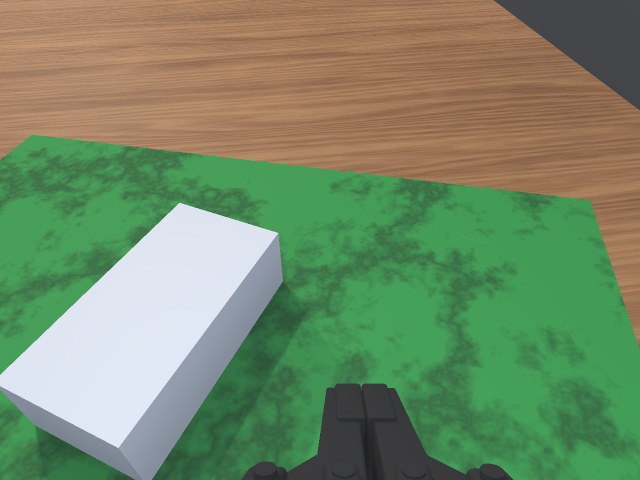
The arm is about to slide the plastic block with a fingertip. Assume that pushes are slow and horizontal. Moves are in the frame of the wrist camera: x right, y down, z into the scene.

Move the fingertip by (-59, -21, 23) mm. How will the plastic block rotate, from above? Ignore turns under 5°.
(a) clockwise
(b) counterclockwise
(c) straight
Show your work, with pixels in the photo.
The push goes from (360, 417) to (180, 328).
In the photo, it goes mostly left.
The center of mass is at (166, 321).
The push's line passes through the center of mass.
Pushing left, through the center of mass, slides it with almost no turn.
Answer: c
